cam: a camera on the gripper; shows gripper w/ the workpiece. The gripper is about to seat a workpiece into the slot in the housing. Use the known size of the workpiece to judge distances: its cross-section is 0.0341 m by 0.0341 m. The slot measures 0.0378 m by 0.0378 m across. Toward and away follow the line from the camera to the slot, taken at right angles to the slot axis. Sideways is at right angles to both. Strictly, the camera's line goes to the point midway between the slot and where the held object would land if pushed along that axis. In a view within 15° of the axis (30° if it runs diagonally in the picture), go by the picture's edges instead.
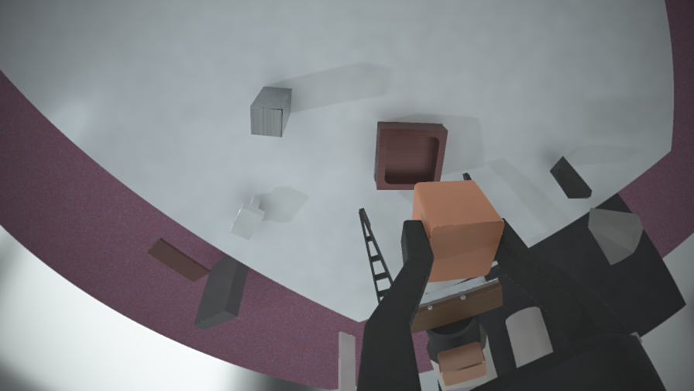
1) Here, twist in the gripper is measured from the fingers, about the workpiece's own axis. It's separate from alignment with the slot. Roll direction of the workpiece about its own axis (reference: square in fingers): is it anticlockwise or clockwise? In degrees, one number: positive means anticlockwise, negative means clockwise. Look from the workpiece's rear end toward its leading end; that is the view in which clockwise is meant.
3

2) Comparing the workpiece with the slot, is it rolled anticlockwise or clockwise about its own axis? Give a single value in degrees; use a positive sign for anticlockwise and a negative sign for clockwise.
3

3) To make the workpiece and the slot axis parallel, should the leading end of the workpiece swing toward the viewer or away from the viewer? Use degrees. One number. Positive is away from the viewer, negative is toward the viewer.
0

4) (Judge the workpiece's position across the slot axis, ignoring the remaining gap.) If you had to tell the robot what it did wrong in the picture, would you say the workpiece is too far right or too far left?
I'd say it's too far right.

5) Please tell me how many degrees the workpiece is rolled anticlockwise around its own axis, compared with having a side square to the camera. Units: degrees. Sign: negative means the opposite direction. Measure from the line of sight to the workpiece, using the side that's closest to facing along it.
-28
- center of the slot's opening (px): (411, 161)
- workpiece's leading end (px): (443, 208)
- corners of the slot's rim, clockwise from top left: (387, 135), (440, 137), (433, 184), (384, 184)
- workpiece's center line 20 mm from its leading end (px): (453, 231)
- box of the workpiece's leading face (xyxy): [410, 179, 476, 235]
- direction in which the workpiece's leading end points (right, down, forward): [0.00, -0.52, 0.85]
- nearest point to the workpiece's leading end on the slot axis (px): (433, 209)
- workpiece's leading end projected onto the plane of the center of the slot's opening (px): (419, 161)
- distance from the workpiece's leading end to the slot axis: 5.6 mm
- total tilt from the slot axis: 0°
